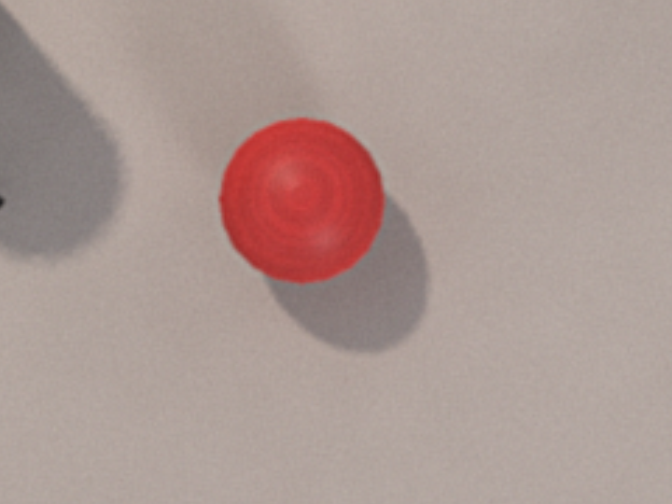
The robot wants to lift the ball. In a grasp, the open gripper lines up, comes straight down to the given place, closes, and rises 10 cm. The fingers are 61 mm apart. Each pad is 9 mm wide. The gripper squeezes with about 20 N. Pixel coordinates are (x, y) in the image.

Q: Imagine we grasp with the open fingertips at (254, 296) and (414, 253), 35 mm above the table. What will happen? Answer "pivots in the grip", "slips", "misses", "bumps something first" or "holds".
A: slips
